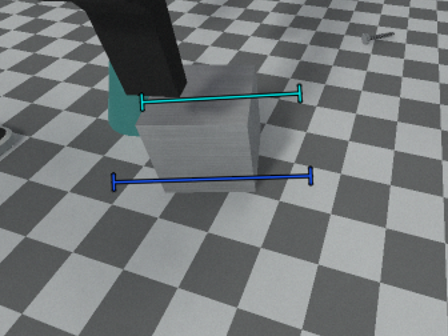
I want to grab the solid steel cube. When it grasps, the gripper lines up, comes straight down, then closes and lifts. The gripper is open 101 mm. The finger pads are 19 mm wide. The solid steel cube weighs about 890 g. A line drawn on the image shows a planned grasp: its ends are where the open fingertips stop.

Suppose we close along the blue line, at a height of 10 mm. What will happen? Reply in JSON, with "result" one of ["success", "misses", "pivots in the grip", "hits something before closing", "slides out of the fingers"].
{"result": "success"}
